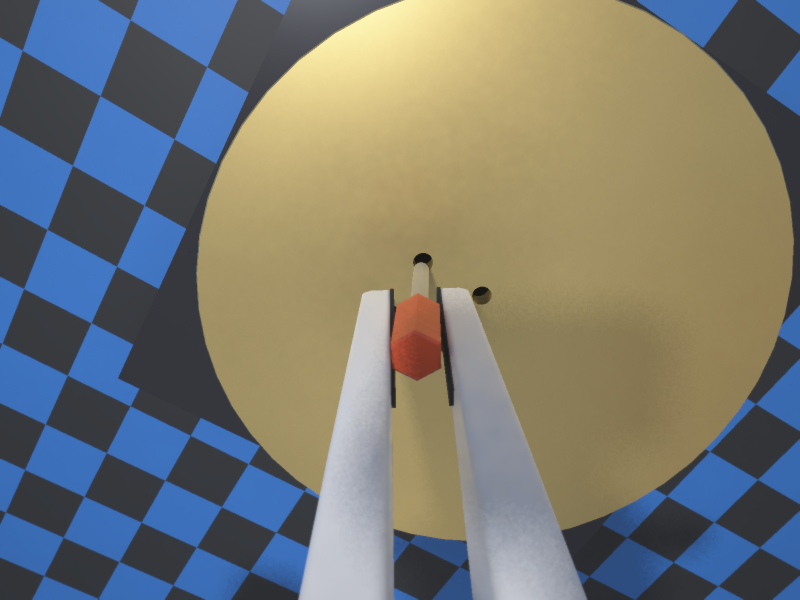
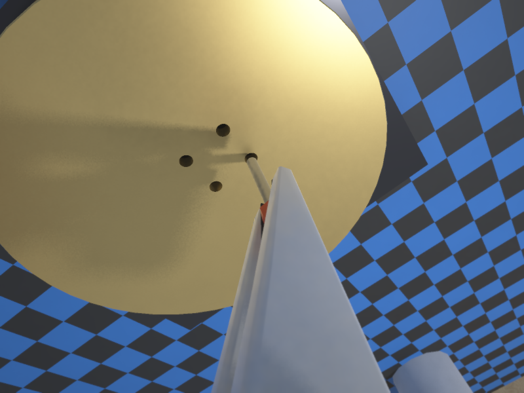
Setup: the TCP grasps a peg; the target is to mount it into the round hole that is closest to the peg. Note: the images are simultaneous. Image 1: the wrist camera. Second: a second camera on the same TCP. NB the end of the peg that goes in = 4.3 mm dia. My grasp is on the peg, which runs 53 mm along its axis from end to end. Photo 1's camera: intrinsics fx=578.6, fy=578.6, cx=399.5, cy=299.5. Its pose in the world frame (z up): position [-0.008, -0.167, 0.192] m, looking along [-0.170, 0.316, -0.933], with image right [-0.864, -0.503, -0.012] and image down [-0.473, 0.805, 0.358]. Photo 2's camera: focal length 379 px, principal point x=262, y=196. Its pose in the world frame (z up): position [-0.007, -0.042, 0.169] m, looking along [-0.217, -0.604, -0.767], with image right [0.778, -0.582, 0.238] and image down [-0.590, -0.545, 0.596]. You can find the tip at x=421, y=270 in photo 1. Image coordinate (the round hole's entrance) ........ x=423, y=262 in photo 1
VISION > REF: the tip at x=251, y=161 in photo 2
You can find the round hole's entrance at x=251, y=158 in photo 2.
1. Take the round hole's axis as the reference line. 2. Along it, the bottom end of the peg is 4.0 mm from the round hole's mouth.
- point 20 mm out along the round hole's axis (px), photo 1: x=425, y=286

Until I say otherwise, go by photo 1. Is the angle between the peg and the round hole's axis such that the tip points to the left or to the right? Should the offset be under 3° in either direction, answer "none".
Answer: none

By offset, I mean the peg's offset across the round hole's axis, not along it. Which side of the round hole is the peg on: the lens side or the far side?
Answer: the far side
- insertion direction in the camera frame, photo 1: [0.01, -0.36, 0.93]
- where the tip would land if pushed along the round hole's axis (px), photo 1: x=420, y=265
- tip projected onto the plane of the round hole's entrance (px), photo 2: x=249, y=156
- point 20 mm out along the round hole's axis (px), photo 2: x=262, y=185

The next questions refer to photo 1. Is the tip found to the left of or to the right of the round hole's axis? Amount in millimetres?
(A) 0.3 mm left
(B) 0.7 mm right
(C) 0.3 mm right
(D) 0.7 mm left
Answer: D

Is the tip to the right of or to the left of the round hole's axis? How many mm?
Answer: left, 0.7 mm
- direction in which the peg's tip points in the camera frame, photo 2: [-0.25, -0.56, 0.79]

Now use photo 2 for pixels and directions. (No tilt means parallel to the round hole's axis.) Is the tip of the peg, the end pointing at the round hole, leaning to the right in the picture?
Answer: No

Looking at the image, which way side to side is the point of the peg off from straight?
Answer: Left
